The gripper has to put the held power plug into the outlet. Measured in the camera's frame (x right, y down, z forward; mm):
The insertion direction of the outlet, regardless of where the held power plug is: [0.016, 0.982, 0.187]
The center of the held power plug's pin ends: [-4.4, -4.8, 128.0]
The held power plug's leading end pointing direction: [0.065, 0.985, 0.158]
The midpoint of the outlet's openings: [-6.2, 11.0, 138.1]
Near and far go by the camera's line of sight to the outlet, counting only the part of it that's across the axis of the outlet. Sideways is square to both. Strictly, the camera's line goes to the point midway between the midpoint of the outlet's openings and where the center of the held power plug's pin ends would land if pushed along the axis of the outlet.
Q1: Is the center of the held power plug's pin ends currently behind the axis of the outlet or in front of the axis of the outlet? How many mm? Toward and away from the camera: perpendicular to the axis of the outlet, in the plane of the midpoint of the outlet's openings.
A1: in front, 7.1 mm

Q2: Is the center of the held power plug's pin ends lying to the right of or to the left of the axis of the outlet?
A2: right

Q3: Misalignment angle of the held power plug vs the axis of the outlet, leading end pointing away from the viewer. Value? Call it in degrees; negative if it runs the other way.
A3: -1.8

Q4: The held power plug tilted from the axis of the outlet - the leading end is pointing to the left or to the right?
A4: right
